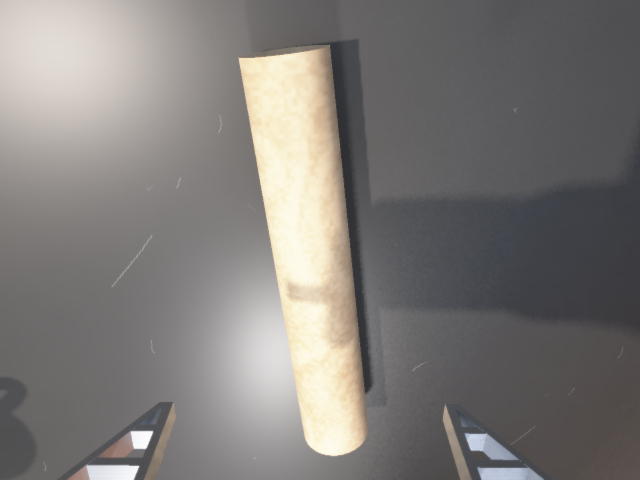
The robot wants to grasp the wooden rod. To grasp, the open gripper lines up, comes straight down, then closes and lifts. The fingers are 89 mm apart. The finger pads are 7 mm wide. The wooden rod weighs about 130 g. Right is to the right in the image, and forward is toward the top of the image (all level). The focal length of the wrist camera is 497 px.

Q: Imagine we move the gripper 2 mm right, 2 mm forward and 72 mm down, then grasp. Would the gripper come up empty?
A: Yes.

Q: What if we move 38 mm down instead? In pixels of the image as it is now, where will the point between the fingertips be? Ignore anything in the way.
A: [310, 341]

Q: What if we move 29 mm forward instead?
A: [308, 337]

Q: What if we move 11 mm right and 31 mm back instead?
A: [341, 476]

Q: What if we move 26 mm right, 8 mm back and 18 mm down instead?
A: [379, 392]
